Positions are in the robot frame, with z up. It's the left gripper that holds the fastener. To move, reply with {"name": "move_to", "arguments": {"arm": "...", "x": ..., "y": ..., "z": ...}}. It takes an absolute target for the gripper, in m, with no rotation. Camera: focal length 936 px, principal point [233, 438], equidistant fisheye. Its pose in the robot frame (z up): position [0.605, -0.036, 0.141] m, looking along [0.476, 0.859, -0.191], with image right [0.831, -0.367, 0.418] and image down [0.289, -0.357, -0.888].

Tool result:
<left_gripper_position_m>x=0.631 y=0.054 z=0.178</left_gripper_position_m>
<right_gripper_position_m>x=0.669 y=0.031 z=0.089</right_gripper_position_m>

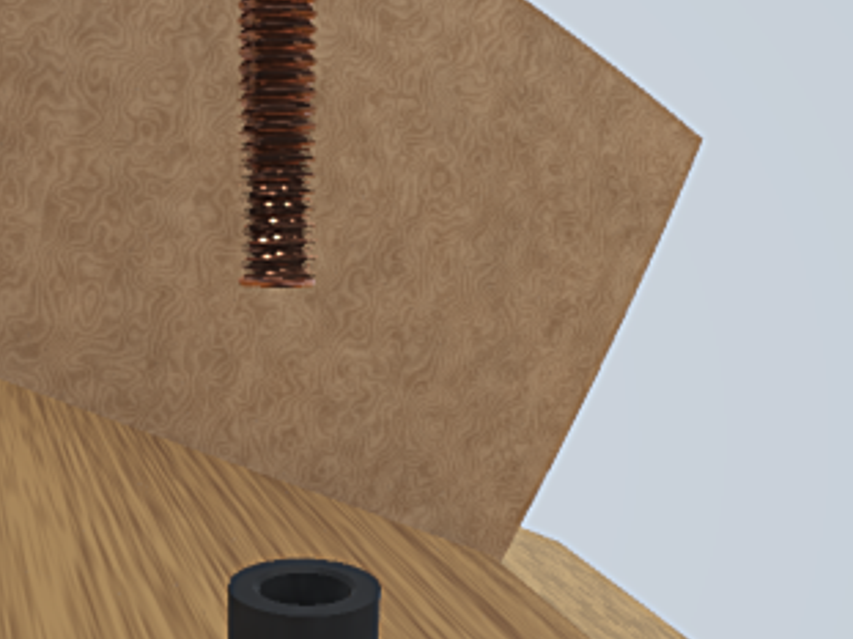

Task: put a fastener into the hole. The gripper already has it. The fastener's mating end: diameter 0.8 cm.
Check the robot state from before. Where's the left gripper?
x=0.631 y=0.054 z=0.178
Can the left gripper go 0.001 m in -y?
{"name": "move_to", "arguments": {"arm": "left", "x": 0.631, "y": 0.053, "z": 0.178}}
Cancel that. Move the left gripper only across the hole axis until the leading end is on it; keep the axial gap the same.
{"name": "move_to", "arguments": {"arm": "left", "x": 0.630, "y": 0.045, "z": 0.179}}
